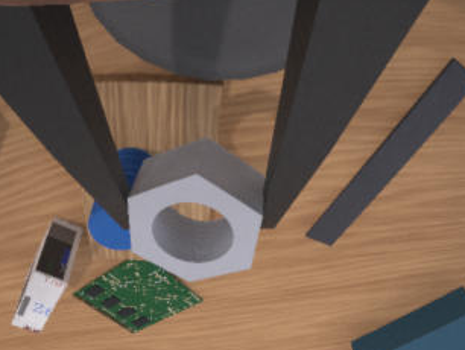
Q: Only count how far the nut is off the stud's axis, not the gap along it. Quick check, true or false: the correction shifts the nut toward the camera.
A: False

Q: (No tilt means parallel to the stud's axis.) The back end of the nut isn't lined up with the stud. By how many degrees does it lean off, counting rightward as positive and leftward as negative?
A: -7°

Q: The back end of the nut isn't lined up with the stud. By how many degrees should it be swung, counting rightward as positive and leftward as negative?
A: +7°

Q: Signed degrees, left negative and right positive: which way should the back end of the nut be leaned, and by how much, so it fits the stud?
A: +7°

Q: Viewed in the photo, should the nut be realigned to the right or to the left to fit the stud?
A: Left

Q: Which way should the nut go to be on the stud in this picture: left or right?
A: left

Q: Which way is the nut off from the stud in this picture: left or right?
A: right
